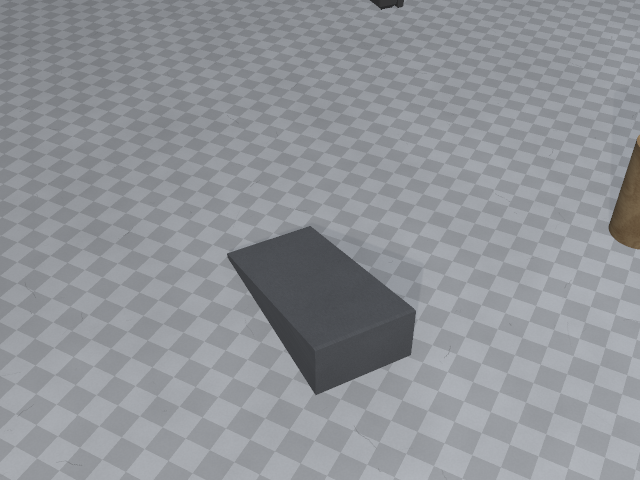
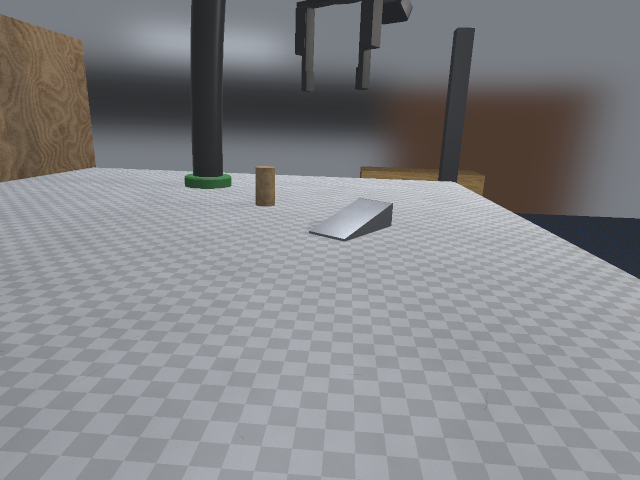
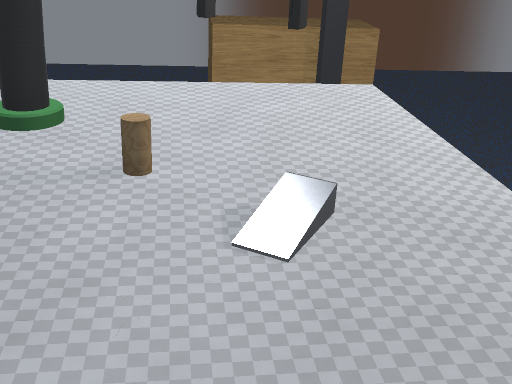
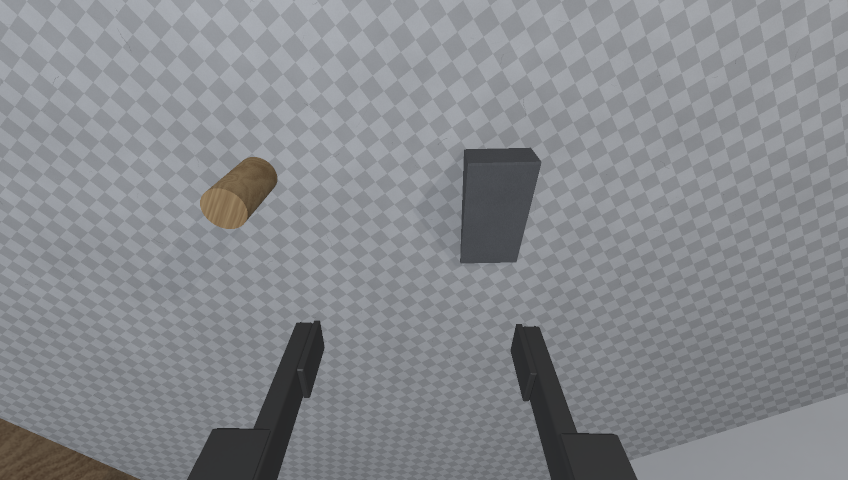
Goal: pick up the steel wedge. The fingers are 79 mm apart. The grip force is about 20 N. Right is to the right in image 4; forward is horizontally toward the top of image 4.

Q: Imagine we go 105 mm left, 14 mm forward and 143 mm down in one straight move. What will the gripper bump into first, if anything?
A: The wooden cylinder
